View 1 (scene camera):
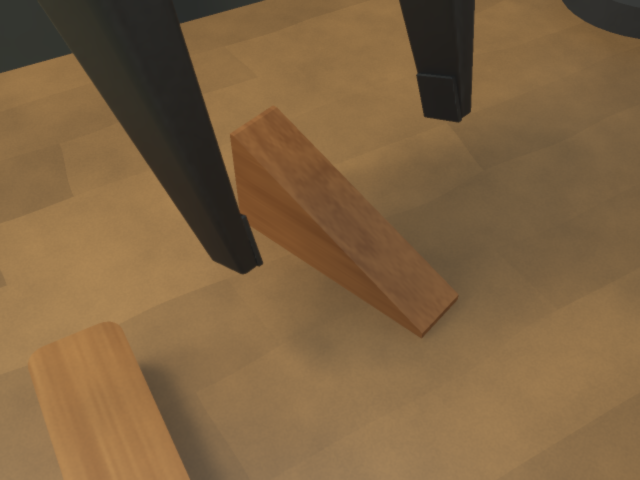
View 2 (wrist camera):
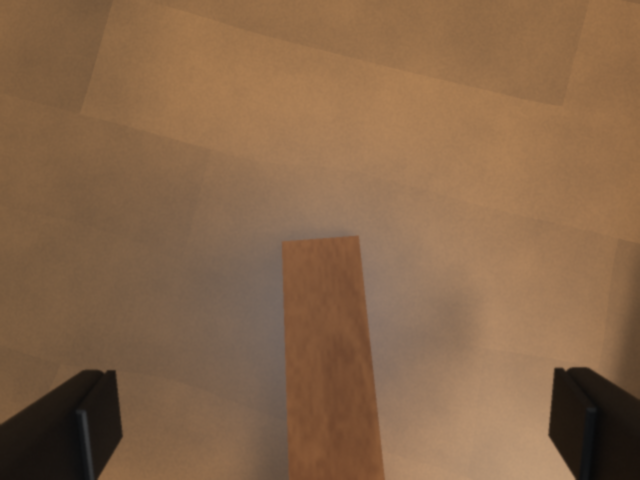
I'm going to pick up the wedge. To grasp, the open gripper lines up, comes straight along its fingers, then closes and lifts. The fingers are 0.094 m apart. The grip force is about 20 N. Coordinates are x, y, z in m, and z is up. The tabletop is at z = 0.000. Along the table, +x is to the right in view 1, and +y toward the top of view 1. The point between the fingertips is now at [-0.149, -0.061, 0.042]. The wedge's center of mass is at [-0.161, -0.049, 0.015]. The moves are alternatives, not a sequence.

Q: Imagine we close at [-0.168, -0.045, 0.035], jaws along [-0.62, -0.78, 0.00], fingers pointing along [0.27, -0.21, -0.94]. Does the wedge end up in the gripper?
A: Yes

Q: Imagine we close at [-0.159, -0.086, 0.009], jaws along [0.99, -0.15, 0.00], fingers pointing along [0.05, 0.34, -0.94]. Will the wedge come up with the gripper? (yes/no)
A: no

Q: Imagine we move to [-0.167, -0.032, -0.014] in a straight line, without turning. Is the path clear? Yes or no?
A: No

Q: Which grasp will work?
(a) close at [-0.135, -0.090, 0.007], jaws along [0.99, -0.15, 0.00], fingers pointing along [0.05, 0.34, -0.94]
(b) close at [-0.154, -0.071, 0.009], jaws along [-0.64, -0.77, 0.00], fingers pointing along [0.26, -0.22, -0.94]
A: (b)

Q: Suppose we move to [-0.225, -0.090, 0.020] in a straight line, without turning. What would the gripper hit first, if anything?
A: The wedge

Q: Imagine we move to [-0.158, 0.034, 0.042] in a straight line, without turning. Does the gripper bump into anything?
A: Yes

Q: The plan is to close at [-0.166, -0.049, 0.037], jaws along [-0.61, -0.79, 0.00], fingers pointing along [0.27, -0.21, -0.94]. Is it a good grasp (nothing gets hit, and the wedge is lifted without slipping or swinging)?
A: No

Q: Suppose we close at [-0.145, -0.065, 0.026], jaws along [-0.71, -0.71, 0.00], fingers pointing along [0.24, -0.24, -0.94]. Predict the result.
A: The fingers miss it, and close on air.

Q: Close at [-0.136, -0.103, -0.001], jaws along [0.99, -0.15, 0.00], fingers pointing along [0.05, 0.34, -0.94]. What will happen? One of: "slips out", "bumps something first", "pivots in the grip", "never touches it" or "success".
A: bumps something first
